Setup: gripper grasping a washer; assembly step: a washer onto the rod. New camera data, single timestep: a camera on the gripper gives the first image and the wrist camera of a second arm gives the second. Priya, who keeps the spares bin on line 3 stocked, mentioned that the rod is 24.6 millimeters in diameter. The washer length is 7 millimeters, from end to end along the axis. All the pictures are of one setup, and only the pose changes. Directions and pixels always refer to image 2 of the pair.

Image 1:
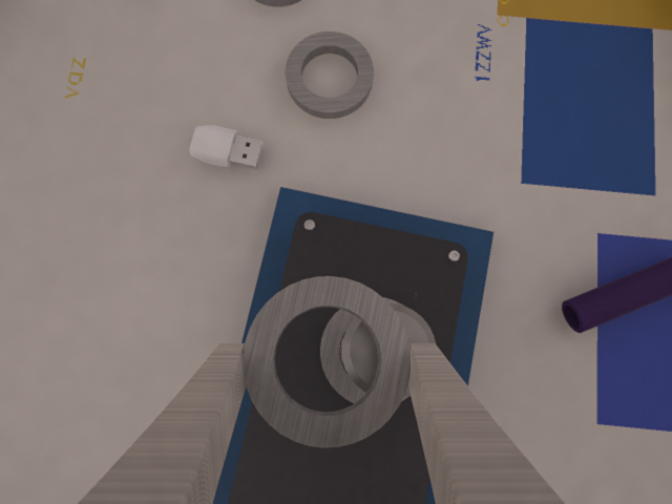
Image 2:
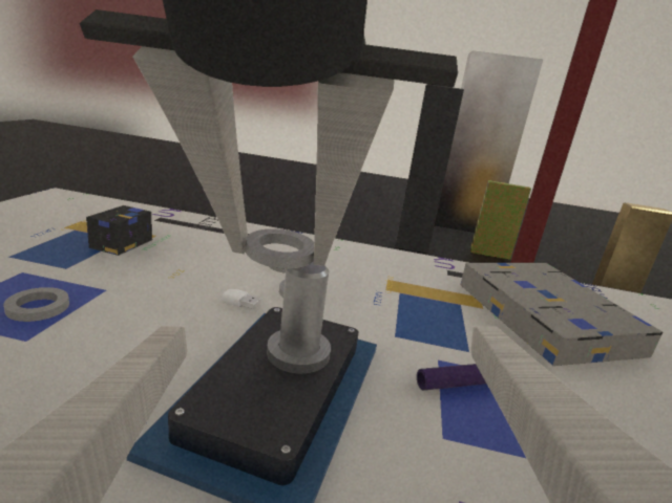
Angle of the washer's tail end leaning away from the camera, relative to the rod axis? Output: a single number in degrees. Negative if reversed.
-2
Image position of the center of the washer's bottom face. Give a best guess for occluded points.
(280, 253)
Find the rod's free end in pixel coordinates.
(308, 266)
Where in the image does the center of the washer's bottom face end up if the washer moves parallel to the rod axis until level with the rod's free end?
(279, 263)

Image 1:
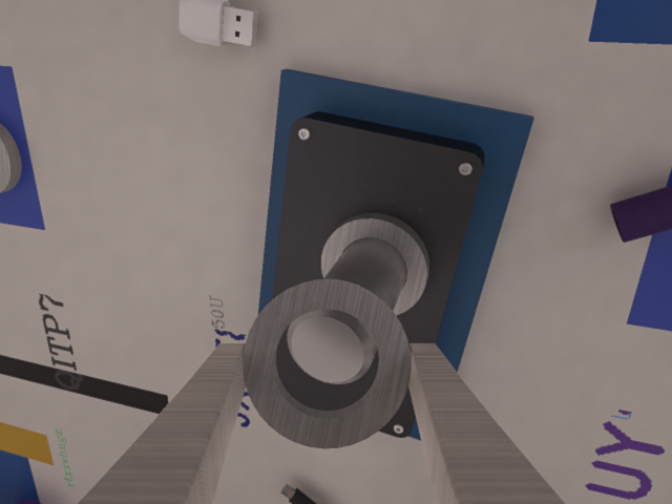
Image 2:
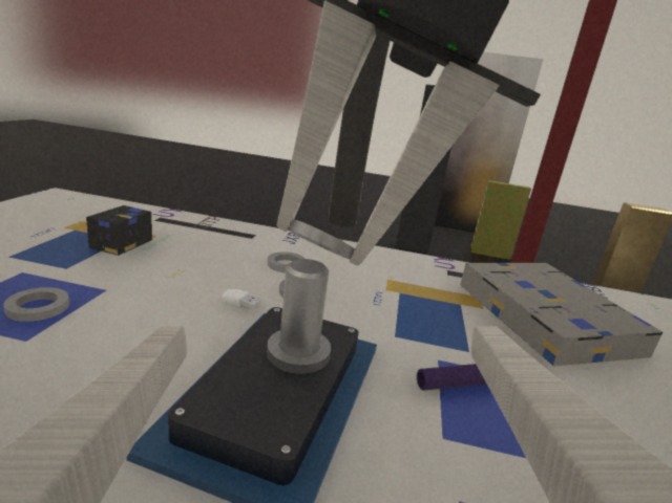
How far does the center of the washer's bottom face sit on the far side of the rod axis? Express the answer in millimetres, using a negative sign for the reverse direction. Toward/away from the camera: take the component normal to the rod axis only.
+5
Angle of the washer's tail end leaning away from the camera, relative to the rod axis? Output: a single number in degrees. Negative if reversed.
+23
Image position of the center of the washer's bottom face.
(318, 244)
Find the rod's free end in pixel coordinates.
(308, 266)
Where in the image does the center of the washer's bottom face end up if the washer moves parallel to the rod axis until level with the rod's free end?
(316, 263)

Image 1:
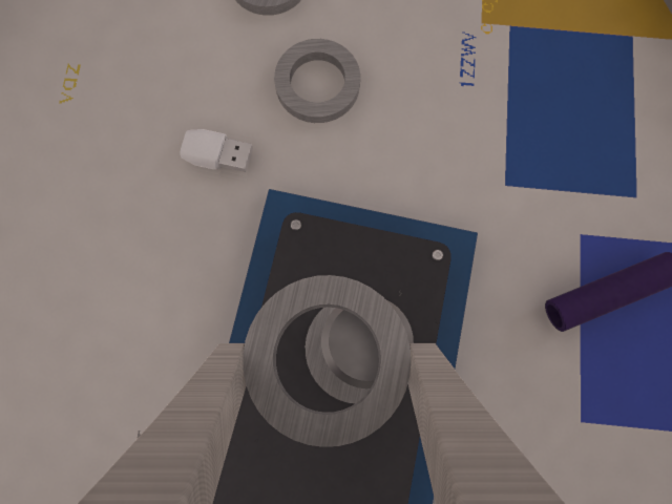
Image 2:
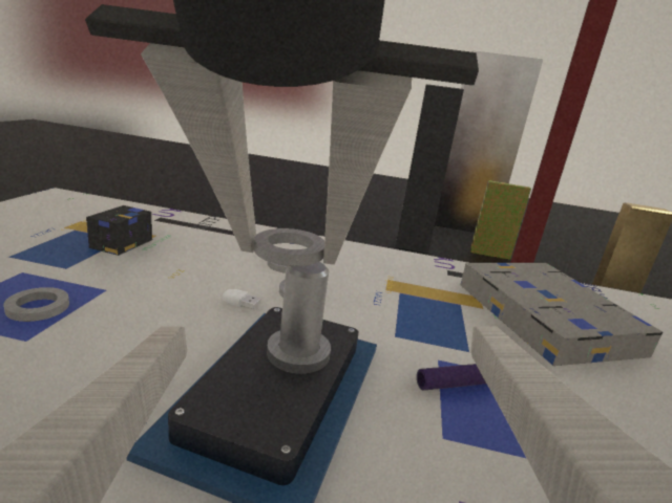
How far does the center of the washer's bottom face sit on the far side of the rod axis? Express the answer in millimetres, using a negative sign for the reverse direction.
-3
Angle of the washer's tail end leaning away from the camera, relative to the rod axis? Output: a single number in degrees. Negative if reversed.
0
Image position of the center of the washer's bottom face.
(289, 251)
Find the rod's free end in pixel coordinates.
(308, 266)
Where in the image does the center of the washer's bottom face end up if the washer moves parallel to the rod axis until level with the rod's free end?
(288, 266)
